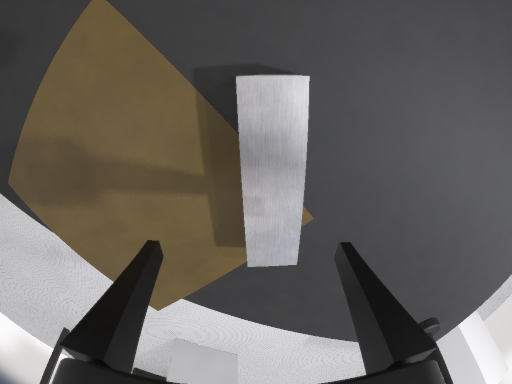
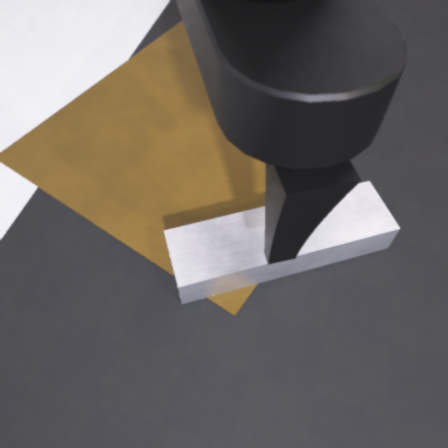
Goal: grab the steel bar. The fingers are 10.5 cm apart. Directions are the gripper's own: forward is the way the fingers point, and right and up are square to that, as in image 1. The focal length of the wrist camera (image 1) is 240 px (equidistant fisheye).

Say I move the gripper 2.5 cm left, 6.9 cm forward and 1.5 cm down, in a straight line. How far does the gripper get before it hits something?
About 4.3 cm

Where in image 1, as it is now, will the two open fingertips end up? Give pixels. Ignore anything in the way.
[162, 206] and [282, 208]

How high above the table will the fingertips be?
-0.5 cm
